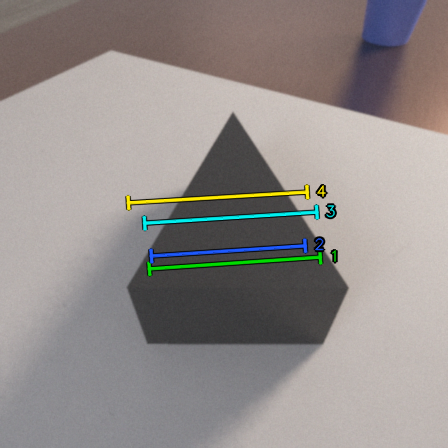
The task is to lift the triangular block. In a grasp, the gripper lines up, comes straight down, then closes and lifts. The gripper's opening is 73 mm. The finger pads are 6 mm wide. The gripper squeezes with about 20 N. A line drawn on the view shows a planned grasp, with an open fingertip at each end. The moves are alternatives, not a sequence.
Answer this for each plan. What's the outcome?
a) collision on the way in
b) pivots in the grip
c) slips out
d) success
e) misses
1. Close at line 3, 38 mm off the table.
d
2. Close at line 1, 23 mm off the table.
d
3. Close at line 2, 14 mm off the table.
d
